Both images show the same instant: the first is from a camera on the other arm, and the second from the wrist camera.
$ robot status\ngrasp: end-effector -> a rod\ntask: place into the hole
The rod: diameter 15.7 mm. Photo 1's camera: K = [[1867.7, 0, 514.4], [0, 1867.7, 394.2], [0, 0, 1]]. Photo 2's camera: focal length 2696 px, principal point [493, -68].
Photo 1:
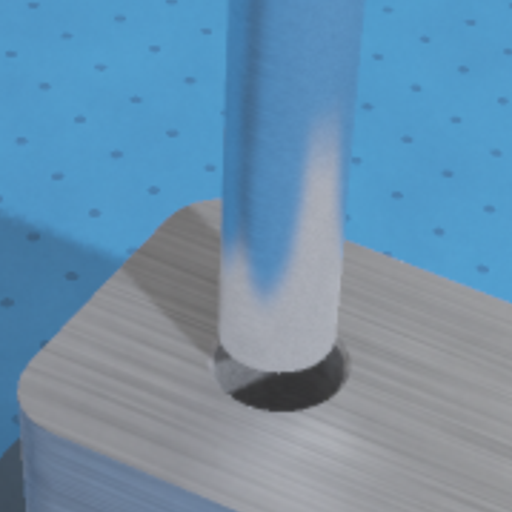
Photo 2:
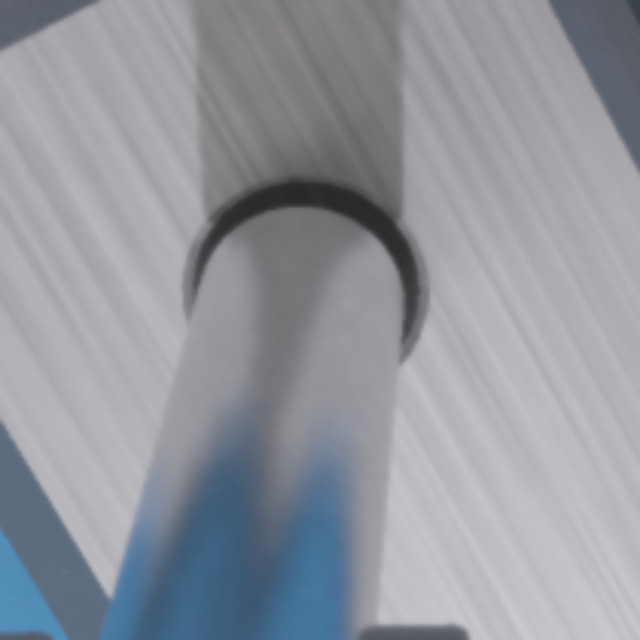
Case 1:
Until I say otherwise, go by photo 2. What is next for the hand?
Move the rod 1 mm farther from the camera. Then slide it straight in.
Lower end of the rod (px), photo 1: [277, 331]
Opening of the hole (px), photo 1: [279, 361]
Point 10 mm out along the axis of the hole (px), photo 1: [282, 306]
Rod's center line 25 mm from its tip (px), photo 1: [285, 185]
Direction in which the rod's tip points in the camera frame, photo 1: [-0.13, 0.71, 0.69]
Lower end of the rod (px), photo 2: [301, 303]
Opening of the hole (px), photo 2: [305, 292]
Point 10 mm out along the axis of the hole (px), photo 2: [296, 341]
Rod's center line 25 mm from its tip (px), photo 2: [276, 442]
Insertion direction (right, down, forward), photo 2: [0.00, -0.24, 0.97]
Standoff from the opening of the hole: 5 mm
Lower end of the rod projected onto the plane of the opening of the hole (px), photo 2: [305, 281]
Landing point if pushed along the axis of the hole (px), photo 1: [275, 357]
